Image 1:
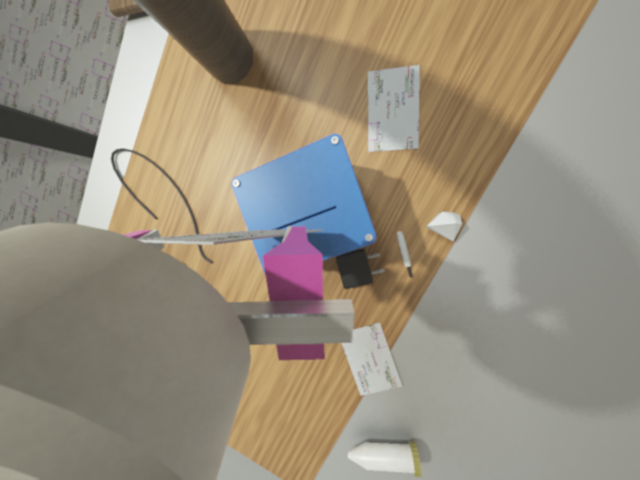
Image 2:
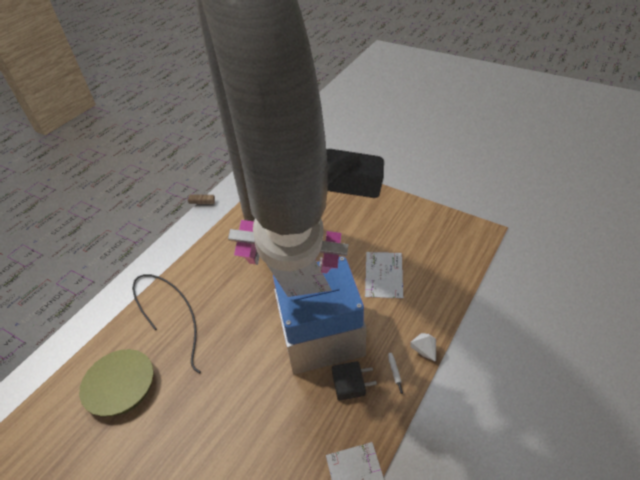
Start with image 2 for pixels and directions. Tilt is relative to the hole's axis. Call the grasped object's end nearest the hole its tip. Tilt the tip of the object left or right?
Left

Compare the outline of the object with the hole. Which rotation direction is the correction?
Counterclockwise

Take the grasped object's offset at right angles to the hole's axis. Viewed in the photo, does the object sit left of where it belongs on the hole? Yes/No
Yes

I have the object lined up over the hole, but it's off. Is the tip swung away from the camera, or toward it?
Toward the camera.

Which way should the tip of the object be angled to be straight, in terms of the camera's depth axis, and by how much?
Away from the camera, 3°

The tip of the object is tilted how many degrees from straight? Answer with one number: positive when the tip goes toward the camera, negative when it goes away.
+3°

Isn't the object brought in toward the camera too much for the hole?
Yes

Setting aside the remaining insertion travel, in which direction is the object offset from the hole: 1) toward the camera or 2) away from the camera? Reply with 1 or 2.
1

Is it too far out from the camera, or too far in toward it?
Too far in toward the camera, 6.0 mm.
